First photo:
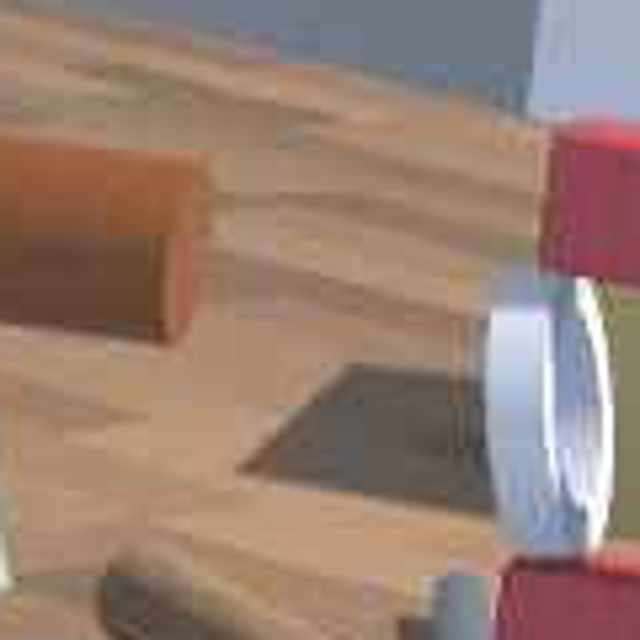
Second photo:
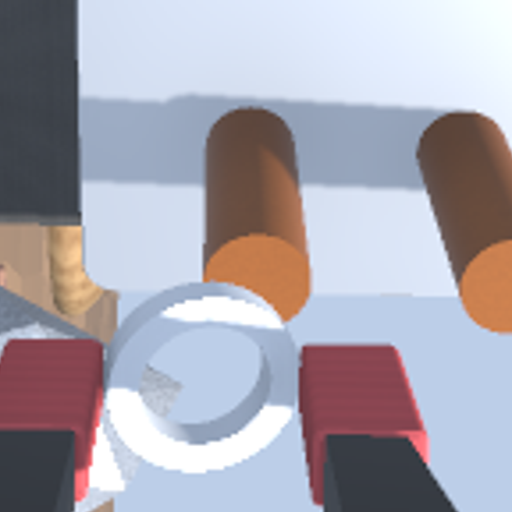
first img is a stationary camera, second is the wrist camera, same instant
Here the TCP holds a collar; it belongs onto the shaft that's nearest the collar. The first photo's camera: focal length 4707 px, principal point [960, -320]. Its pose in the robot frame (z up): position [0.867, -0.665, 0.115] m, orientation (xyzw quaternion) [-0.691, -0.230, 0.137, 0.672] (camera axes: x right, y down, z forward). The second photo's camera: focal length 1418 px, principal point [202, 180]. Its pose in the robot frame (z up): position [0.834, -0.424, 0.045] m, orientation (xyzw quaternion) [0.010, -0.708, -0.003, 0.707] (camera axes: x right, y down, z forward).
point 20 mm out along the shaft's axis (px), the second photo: [262, 376]
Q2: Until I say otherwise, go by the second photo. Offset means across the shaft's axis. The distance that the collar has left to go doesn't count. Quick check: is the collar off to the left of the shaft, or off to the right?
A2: It's off to the left.
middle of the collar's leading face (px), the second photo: [197, 366]
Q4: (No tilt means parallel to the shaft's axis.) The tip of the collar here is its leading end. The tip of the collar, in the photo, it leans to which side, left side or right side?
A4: left
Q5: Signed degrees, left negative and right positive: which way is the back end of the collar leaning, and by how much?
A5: +12°
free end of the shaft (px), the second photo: [257, 283]
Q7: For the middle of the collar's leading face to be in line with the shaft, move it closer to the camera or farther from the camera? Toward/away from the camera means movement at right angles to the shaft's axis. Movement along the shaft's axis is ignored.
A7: farther
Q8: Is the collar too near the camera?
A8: Yes
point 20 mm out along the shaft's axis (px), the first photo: [478, 293]
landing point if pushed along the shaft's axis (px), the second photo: [200, 253]
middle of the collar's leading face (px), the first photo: [519, 411]
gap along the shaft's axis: 24.3 mm
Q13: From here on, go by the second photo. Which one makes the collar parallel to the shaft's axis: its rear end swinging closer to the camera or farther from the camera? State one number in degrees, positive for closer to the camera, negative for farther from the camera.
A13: -3
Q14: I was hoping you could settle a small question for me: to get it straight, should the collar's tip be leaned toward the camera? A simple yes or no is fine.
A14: Yes
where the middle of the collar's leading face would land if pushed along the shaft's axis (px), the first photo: [164, 362]
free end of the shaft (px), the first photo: [189, 254]
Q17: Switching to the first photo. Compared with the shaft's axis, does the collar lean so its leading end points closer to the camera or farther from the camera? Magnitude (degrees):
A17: farther, 6°
